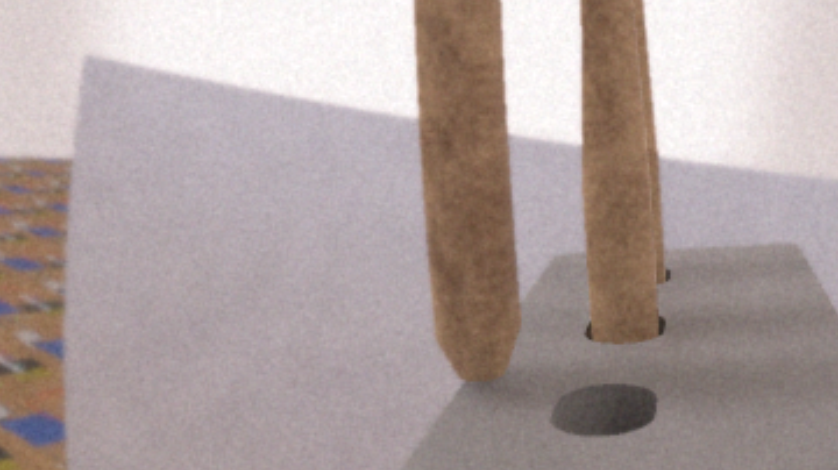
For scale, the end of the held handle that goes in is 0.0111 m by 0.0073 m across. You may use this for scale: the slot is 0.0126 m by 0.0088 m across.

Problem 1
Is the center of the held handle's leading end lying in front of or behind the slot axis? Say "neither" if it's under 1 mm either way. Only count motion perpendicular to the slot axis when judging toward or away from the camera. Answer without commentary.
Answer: Behind

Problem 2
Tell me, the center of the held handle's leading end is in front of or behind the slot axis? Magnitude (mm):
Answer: Behind, 8 mm

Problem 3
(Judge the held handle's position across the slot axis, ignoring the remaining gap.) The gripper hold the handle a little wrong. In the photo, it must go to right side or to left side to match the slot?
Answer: Right side

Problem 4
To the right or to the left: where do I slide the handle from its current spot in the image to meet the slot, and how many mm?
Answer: To the right, 11 mm

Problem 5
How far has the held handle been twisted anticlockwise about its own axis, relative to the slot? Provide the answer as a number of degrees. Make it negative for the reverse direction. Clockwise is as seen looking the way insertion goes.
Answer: 0

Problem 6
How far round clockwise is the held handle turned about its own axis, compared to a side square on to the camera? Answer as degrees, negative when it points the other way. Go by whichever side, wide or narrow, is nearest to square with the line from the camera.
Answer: 14
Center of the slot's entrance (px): (605, 408)
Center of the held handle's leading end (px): (483, 370)
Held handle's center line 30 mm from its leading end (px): (460, 51)
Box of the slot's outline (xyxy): [550, 384, 656, 436]
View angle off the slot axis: 69°
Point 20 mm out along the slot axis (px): (589, 182)
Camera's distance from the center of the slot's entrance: 8.2 cm
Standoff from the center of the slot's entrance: 1 mm
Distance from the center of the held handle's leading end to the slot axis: 14 mm
